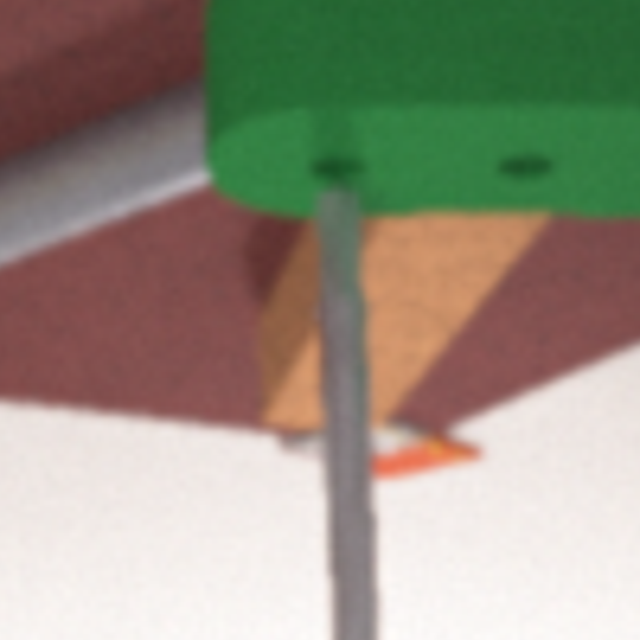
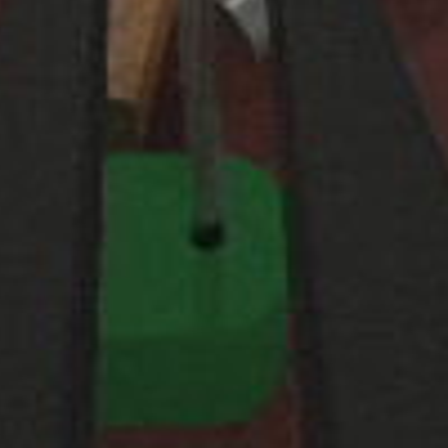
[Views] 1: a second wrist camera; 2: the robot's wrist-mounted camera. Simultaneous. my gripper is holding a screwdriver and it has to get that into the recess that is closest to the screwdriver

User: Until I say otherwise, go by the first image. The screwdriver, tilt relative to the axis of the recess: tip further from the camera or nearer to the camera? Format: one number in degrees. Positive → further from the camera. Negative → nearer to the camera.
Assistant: 0
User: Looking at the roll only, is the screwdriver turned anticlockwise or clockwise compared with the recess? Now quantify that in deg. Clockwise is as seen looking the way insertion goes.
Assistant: Hard to tell from this view: somewhere between 10° clockwise and 23° anticlockwise. I'd look again from closer, or from another side.
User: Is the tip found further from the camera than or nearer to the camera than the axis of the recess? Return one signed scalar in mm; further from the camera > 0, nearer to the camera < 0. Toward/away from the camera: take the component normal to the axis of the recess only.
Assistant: 2.2
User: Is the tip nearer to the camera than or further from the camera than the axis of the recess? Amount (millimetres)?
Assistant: 2.2 mm further
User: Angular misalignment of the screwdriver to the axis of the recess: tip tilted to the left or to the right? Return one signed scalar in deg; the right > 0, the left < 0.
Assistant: -1
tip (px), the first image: (338,196)
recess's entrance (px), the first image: (337,169)
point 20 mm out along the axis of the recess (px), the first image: (341,392)
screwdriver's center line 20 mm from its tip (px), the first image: (346,417)
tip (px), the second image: (207,210)
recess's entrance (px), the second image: (207,232)
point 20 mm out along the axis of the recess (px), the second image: (206,166)
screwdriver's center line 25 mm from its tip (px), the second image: (202,124)
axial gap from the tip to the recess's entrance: 1.5 mm
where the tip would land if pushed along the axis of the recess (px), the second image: (207,215)
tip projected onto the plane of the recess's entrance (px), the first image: (337,180)
